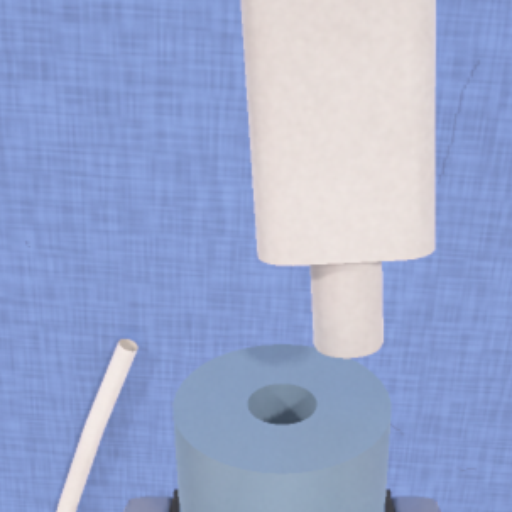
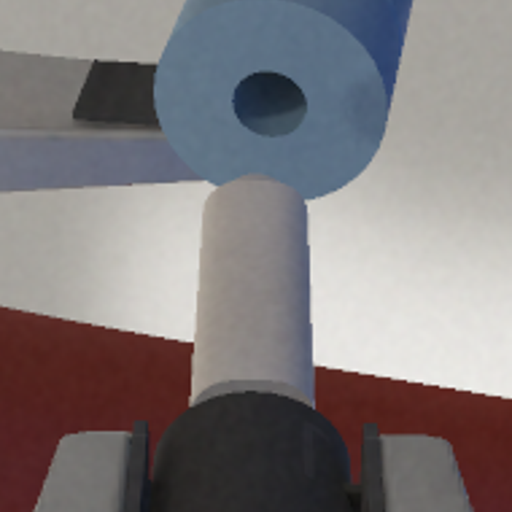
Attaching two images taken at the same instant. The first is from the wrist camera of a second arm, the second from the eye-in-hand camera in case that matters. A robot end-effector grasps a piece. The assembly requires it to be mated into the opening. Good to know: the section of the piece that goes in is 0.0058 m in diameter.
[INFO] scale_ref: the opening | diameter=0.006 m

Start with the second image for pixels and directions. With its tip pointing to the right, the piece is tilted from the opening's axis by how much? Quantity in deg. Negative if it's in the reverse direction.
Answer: -8

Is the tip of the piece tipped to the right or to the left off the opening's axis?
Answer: left

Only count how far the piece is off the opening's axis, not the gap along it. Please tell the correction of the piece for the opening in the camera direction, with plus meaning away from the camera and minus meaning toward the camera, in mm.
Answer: -5.3 mm

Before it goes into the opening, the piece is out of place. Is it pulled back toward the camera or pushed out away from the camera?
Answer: Pushed out

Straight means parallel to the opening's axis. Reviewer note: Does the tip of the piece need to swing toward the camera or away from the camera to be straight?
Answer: The tip needs to swing 5° toward the camera.

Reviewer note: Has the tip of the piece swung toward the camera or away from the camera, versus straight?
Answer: The tip has swung 5° away from the camera.
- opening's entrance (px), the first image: (282, 403)
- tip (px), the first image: (348, 344)
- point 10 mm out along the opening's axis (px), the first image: (282, 302)
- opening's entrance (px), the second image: (269, 104)
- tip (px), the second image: (255, 204)
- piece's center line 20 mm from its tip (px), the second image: (253, 354)
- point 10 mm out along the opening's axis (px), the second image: (247, 172)
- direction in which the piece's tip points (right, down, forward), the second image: [0.00, -0.52, 0.86]
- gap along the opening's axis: 6.1 mm
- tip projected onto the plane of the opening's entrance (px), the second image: (268, 163)
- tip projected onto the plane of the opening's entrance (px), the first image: (346, 404)
